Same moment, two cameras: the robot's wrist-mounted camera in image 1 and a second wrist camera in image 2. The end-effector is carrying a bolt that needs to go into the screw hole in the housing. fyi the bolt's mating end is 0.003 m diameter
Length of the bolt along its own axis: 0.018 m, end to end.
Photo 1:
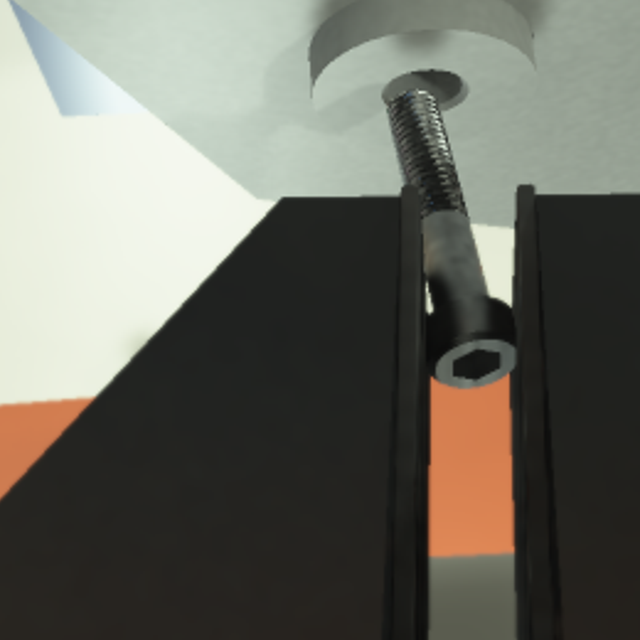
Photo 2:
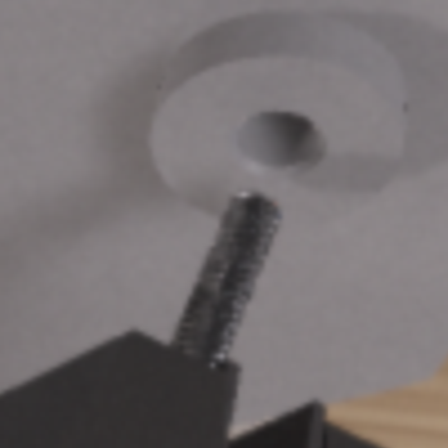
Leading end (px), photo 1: (412, 107)
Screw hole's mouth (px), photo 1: (425, 92)
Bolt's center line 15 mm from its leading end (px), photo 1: (465, 321)
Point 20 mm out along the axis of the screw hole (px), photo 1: (458, 425)
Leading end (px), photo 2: (257, 206)
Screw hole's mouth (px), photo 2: (277, 144)
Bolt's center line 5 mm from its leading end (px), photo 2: (218, 300)
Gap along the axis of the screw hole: 2.0 mm
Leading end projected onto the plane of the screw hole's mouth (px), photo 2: (262, 171)
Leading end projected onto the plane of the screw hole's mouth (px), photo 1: (409, 75)

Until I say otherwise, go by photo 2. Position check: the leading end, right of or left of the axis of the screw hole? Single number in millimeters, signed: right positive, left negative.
-0.6

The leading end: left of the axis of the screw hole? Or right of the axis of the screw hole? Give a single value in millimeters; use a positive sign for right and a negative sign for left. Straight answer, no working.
-0.6

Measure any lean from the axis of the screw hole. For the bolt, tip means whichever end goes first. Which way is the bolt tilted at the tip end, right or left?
Right

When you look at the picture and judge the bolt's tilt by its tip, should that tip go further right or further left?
The tip should go further left.

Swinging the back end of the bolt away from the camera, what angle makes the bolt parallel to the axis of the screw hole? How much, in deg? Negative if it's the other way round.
-8

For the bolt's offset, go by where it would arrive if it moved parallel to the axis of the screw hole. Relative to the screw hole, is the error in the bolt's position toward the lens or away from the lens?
Away from the lens

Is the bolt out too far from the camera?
Yes

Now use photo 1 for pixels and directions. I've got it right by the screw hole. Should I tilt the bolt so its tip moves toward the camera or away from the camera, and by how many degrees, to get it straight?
Tip toward the camera, 15°

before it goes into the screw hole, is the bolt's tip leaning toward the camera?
no
